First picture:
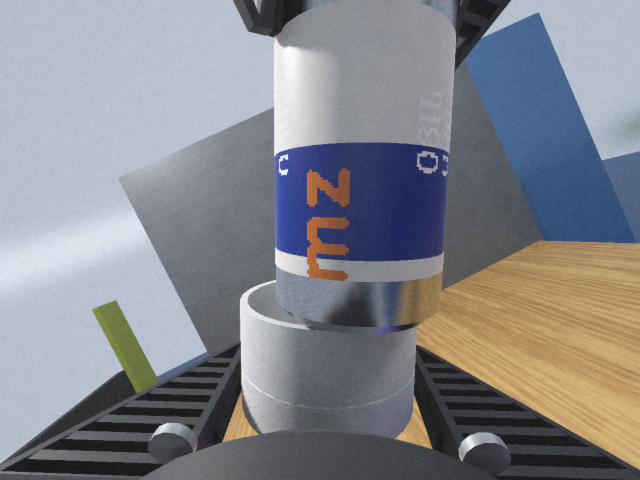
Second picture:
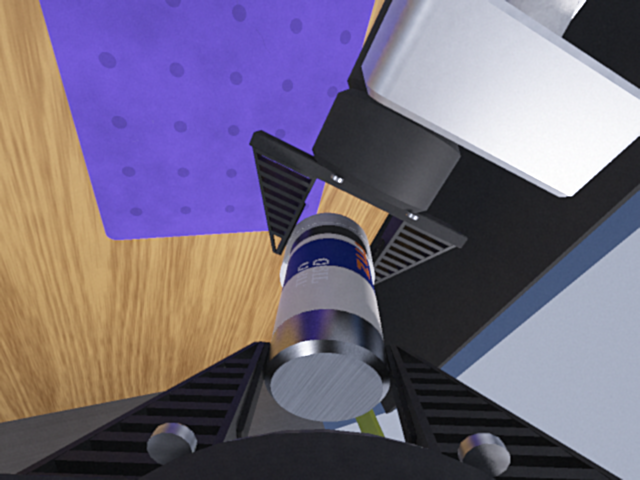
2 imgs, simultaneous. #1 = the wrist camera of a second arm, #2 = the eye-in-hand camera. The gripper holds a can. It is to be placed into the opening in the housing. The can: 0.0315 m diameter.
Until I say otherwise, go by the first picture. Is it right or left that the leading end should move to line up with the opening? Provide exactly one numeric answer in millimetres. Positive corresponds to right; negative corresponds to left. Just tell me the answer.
-6.0

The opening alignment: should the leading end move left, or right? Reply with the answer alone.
Left

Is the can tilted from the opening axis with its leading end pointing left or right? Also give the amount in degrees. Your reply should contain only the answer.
0.0 deg

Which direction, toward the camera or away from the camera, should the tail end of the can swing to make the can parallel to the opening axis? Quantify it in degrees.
0.0 deg

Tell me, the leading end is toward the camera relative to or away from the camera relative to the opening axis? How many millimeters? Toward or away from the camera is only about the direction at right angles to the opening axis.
11.9 mm toward

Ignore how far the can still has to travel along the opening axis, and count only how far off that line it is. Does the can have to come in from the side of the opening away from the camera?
No

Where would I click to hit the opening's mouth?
(328, 295)

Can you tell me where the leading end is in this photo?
(355, 305)

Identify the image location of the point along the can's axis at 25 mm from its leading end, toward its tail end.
(358, 178)

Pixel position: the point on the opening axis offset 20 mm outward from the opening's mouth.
(329, 212)

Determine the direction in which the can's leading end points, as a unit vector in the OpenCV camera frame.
[-0.01, 0.99, 0.12]

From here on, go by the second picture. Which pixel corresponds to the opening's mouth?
(327, 279)

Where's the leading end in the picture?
(328, 256)

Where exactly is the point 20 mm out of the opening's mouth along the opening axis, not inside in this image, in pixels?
(326, 311)

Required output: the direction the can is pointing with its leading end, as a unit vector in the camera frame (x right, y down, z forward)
[0.03, -0.51, 0.86]

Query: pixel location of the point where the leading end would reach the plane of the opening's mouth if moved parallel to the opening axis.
(328, 253)

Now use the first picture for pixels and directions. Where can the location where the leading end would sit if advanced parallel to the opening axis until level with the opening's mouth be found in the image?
(355, 313)
